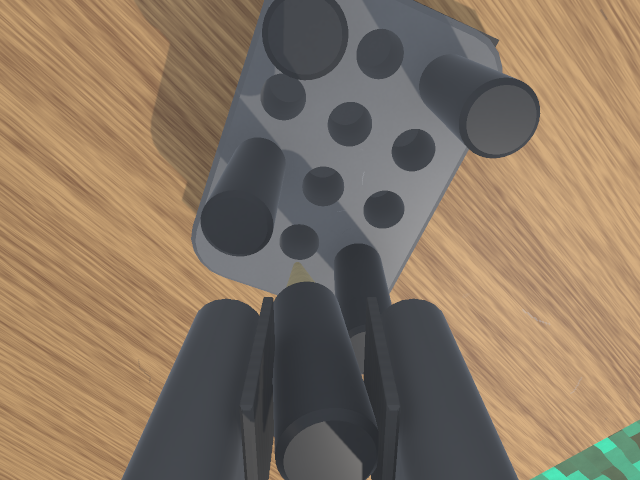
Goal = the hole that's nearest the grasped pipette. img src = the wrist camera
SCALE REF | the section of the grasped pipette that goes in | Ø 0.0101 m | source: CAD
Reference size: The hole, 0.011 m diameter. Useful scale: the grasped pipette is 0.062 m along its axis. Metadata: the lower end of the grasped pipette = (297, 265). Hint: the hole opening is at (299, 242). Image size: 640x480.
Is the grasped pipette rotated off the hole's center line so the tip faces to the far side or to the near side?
Far side

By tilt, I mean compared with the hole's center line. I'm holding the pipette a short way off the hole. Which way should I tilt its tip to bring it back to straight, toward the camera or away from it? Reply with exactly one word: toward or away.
toward

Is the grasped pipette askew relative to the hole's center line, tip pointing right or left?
Left

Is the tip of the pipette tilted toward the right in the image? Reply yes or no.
no

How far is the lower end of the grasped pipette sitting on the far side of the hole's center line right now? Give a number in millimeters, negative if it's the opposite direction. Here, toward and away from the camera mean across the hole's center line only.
-2.4

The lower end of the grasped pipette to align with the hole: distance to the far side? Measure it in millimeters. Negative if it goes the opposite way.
2.4

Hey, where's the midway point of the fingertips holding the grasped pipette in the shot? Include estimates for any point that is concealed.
(319, 352)

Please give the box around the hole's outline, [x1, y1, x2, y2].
[279, 224, 319, 259]

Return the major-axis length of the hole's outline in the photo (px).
40 px

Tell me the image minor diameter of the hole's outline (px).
35 px

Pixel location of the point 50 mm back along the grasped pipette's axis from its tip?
(319, 397)

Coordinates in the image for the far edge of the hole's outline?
(297, 259)

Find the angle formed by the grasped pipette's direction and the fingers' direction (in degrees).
7°

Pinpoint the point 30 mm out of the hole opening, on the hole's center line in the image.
(294, 303)

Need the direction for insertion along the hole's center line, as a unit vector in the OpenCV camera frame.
[0.00, -0.44, 0.90]

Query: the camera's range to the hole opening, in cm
13.5 cm

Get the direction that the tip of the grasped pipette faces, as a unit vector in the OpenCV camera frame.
[-0.11, -0.33, 0.94]

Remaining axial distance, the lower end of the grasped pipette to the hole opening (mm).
17.3 mm

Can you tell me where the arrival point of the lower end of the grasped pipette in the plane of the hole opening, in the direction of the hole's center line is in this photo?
(300, 234)
